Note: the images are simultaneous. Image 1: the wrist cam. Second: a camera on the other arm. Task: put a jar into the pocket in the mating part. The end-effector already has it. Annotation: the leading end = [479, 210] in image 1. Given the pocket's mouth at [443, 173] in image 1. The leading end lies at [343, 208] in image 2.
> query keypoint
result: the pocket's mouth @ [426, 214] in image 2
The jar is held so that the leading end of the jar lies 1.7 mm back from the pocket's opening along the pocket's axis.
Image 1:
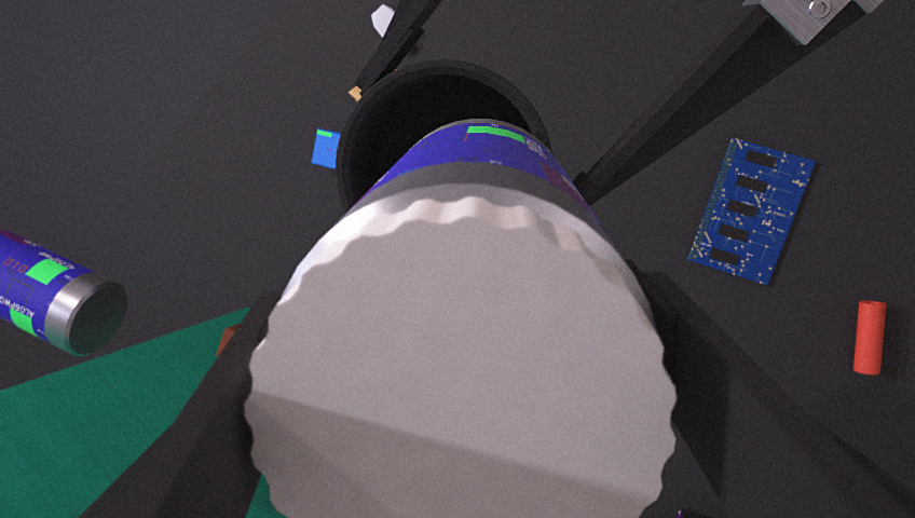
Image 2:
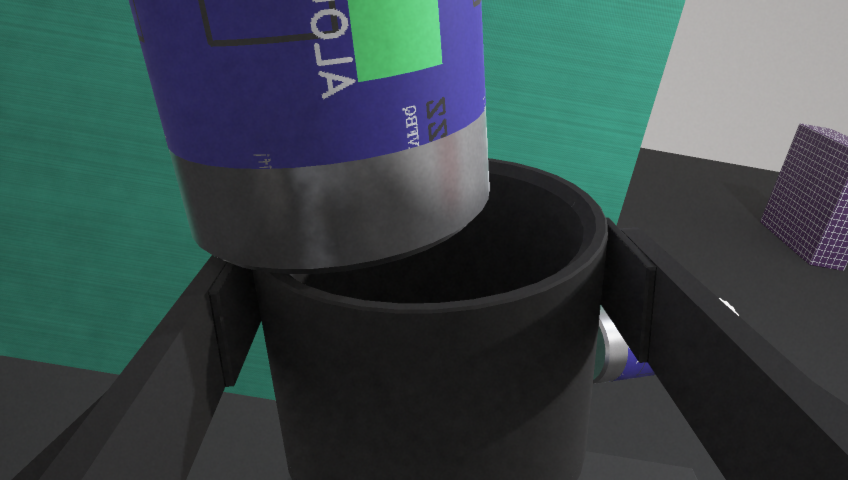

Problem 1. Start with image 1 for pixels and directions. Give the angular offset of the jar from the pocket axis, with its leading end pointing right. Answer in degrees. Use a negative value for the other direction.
-1
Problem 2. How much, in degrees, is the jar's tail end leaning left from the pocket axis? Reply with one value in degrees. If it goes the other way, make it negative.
-1
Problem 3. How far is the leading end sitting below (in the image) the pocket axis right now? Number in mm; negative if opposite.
10.9
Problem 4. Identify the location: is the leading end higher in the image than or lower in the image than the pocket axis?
lower
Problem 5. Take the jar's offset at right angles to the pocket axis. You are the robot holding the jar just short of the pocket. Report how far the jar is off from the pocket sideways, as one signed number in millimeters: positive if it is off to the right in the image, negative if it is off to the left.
+11.0 mm
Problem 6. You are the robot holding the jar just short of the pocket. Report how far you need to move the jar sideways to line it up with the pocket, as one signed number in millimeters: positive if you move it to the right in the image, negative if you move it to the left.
-11.0 mm
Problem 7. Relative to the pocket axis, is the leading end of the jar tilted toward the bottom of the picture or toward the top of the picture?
up
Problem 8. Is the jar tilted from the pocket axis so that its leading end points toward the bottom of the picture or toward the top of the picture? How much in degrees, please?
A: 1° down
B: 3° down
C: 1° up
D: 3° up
D
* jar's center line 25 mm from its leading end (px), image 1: [477, 229]
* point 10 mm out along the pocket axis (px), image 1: [439, 176]
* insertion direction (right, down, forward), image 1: [0.07, -0.22, 0.97]
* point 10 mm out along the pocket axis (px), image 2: [424, 164]
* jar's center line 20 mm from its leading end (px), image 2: [327, 102]
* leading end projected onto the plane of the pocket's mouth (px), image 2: [344, 216]
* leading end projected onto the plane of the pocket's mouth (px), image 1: [479, 209]
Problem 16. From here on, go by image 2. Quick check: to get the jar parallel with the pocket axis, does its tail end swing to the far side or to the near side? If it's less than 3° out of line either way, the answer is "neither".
neither
